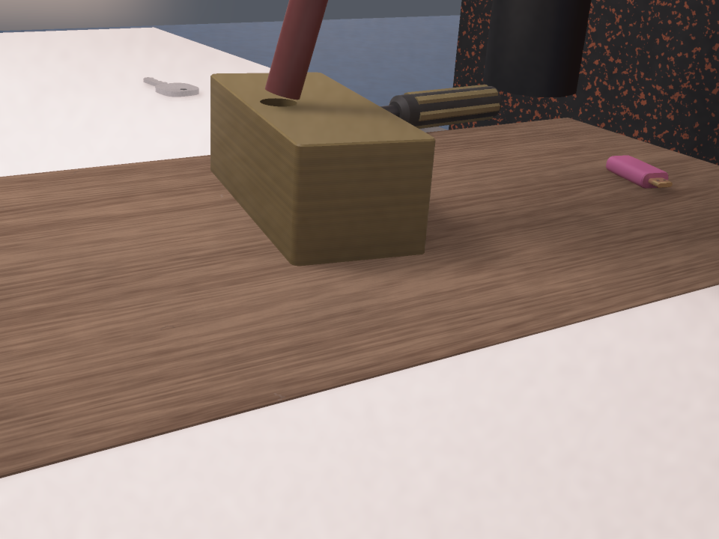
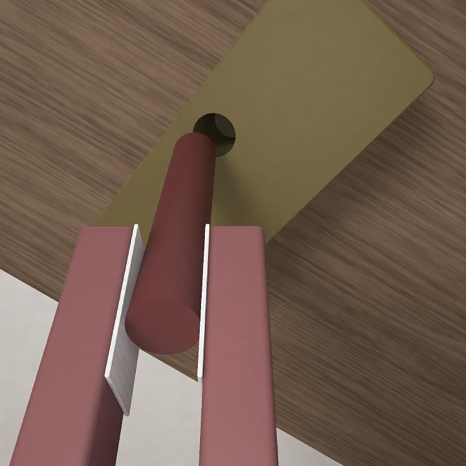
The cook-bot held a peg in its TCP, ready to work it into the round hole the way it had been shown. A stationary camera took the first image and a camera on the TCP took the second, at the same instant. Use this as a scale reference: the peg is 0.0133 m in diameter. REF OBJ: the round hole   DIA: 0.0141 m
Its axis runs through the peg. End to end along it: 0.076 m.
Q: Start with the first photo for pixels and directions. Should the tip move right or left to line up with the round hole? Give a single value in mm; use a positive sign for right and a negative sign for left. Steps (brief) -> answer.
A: Tip at [282, 93], round hole at [278, 102]
Gap along the axis ≈ 4.8 mm
Pushed straight in, it lands at [281, 106]
Its miss has a component of 3.4 px right
Scale that way ≈ 2.69 px/mm
Offset = 3.4 / 2.69 = 1.3 mm
Final answer: -1.3

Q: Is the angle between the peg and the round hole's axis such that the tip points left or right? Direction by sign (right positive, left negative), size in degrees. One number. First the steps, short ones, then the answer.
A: Tip at [282, 93]
30 mm back along its center line: [305, 13]
If it were straight, that would be at [284, 10]
The difference has a component of 20.2 px right
At about 2.81 px/mm, that's 20.2 / 2.81 = 7.2 mm
Its tail end leans asin(7.2 / 30) = 14° that way, so its tip points left
Final answer: -14

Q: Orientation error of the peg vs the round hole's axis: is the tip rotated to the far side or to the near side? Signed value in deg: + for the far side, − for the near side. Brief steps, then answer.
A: If it were straight, the peg would be seen about 78° from end-on
It's seen about 81° from end-on
Its tail end leans 81 - 78 = 3° to the far side, so its tip points to the near side
Final answer: -3

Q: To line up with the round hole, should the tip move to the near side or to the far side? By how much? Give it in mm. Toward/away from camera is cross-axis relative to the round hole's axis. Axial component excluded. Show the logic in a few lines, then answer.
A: The first photo: tip at [282, 93], round hole at [278, 102]
The second photo: tip at [195, 152], round hole at [213, 135]
Let g be the gap along the axis, d the offset away from the first photo's camera, and s the offset to the right in the first photo
s ≈ 1.3 mm
In the first photo it looks 3.2 mm out along the axis: 0.98 g + 0.22 d = 3.2
In the second photo it looks 8.0 mm out along the axis: 0.27 g - 0.95 d + 0.17 s = 8.0
Solving: g = 4.8 mm, d = -6.8 mm
Final answer: far side, 6.8 mm
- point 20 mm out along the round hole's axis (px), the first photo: [280, 48]
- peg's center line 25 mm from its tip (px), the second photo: [188, 189]
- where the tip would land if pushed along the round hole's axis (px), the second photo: [198, 149]
